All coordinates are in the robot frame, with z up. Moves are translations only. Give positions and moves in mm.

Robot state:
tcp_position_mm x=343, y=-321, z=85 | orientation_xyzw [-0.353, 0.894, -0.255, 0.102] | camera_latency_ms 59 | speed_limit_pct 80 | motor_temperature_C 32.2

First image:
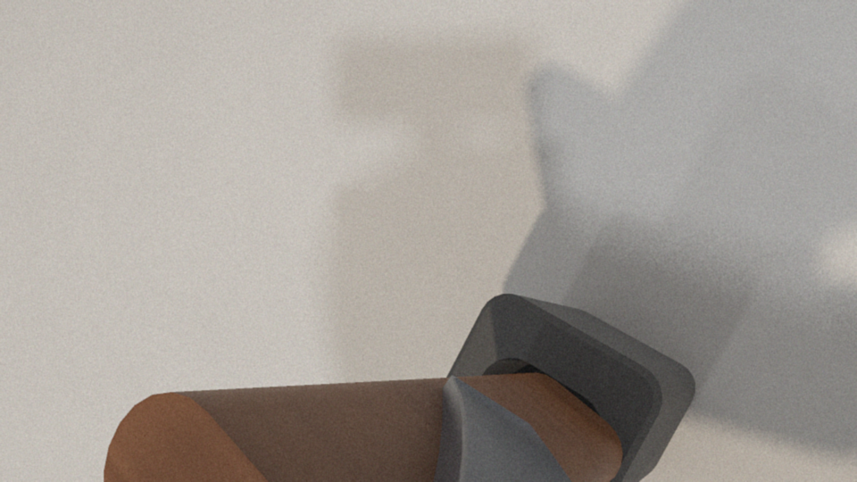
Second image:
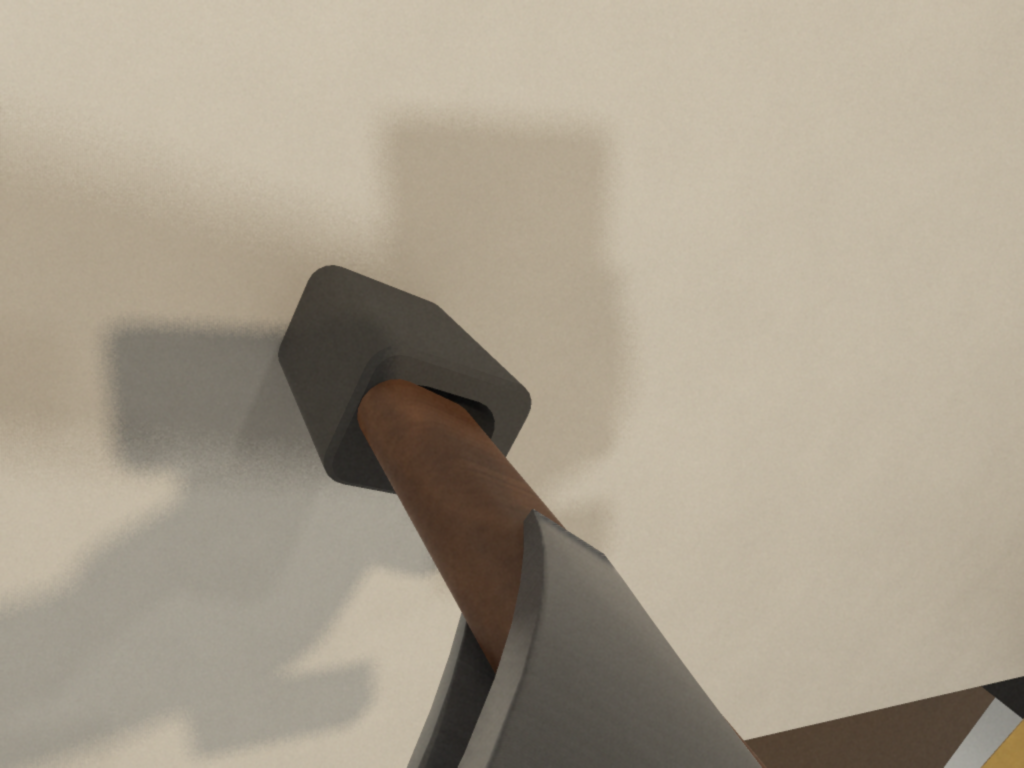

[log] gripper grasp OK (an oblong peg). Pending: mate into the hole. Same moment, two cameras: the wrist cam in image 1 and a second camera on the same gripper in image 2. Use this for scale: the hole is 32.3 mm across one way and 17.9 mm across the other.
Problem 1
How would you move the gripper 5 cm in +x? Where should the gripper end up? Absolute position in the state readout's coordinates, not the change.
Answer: x=393, y=-321, z=85
